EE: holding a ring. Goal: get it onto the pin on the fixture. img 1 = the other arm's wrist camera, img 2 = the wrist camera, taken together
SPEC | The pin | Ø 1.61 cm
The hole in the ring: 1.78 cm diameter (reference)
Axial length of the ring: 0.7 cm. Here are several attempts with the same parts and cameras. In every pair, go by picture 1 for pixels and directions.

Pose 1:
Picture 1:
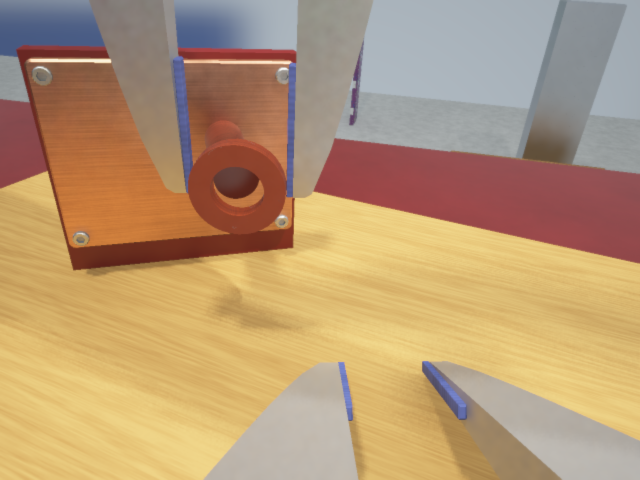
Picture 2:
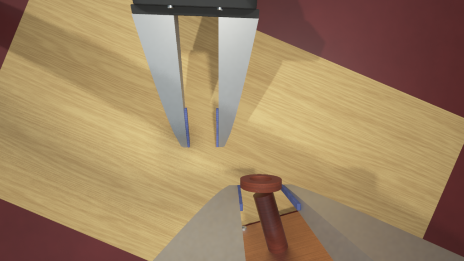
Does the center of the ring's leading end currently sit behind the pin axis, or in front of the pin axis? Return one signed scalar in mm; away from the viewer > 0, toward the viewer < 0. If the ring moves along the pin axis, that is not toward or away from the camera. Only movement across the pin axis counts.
0.1

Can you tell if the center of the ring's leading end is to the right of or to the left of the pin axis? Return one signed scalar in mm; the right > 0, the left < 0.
0.3
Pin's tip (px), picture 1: (236,178)
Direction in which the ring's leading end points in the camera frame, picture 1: [-0.02, -0.51, 0.86]

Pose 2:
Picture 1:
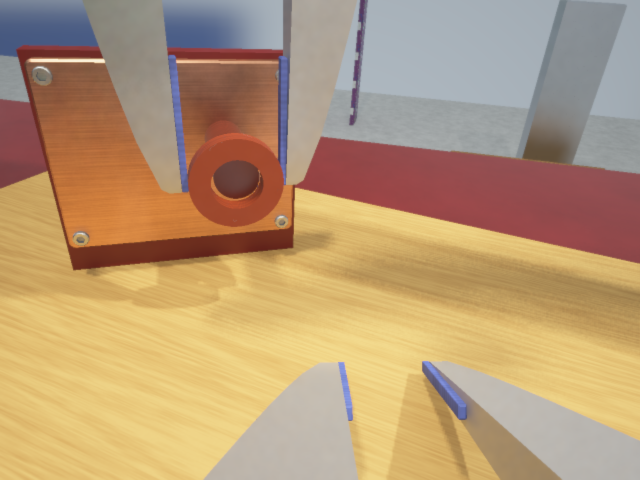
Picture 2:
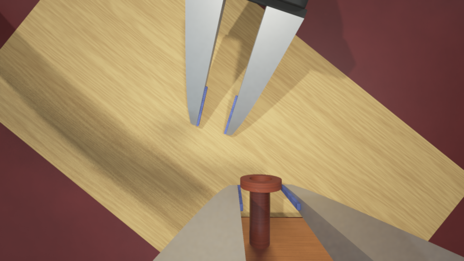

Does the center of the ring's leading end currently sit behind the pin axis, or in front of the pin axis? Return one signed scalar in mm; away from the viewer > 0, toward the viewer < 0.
-0.4

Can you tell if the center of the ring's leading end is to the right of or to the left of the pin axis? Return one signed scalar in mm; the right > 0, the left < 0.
-0.5
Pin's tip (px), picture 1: (236,178)
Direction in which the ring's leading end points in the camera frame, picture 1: [-0.28, -0.50, 0.82]

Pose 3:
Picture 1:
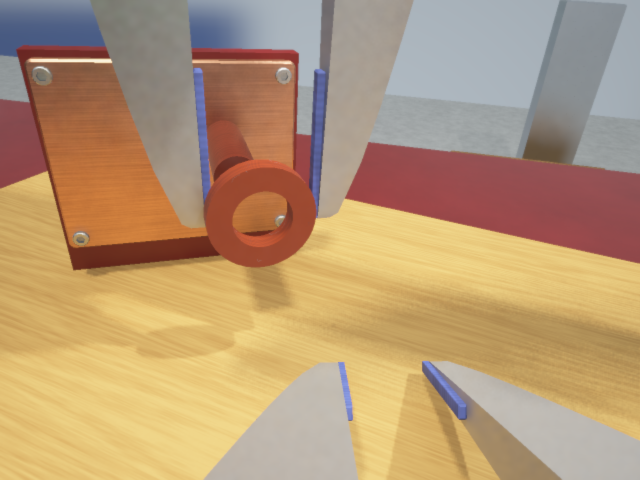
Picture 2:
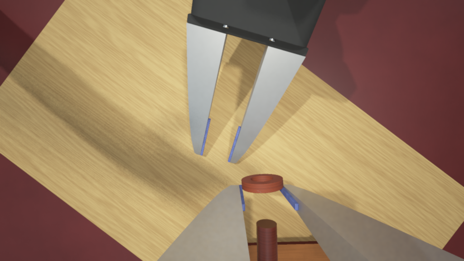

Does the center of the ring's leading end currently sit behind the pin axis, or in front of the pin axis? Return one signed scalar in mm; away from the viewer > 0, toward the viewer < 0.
-0.9

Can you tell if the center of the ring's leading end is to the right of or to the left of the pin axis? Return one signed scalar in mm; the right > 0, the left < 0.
3.0
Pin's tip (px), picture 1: (236,178)
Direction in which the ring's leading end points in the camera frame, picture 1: [-0.32, -0.49, 0.81]

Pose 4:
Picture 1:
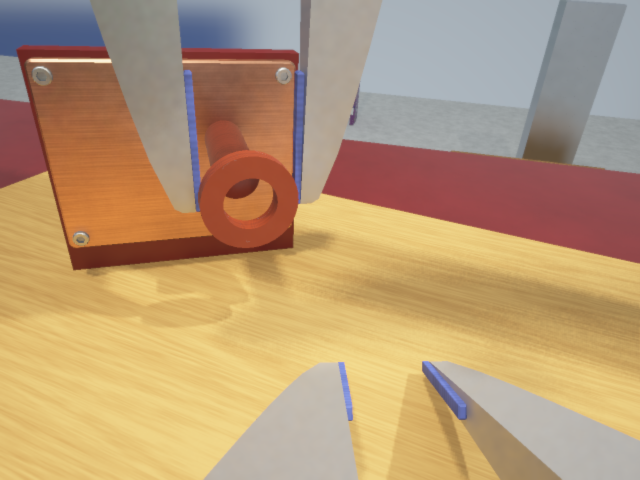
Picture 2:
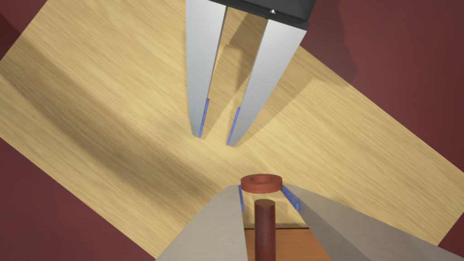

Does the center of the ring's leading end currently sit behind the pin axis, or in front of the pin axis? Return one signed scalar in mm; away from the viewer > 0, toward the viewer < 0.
2.5

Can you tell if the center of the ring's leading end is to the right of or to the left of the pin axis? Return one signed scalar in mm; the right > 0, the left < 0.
1.3
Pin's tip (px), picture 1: (236,178)
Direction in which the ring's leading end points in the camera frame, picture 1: [-0.33, -0.47, 0.82]
